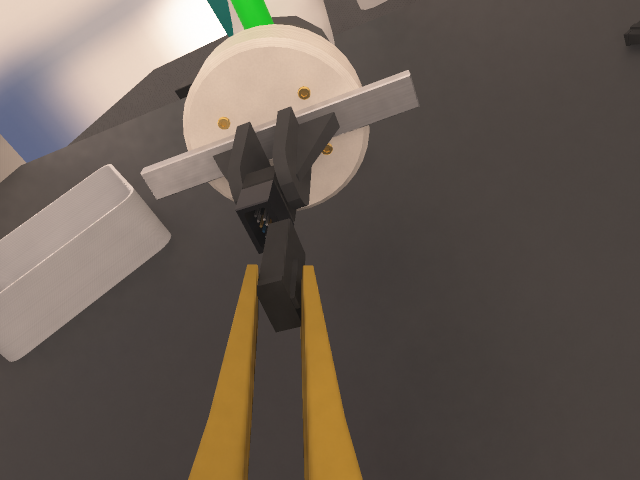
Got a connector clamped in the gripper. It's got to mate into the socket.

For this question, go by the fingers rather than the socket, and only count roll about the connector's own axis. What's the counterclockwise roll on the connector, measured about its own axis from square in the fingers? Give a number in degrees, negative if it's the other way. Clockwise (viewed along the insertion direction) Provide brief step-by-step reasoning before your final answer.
Across its tip, its midline runs from (276, 242) to (298, 236)
Square in the fingers, that would run from (275, 239) to (299, 240)
So it's rolled about 22° counterclockwise
So: 22
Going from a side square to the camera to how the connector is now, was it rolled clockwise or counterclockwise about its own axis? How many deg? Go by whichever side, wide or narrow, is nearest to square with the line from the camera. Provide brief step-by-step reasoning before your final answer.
Across its tip, its midline runs from (276, 242) to (298, 236)
Square to the camera, that would run from (275, 238) to (299, 241)
So it's rolled about 26° counterclockwise
So: 26° counterclockwise
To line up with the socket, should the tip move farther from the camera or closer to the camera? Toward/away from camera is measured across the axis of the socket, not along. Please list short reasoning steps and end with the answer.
Tip at (287, 239), socket at (263, 228)
Gap along the axis ≈ 16.2 mm
Pushed straight in, it lands at (292, 208)
Its miss has a component of 25.0 px closer to the camera
Scale that way ≈ 2.77 px/mm
Offset = 25.0 / 2.77 = 9.0 mm
So: Farther
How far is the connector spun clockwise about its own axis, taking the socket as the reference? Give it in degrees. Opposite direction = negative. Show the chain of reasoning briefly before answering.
Across its tip, its midline runs from (276, 242) to (298, 236)
Matched to the socket, that would run from (276, 243) to (298, 236)
So it's rolled about 2° clockwise
So: 2
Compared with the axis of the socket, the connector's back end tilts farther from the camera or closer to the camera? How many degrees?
1° closer
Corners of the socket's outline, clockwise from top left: (243, 213), (264, 206), (282, 242), (261, 248)
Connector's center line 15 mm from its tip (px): (283, 273)
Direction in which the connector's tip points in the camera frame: [0.03, -0.56, 0.83]
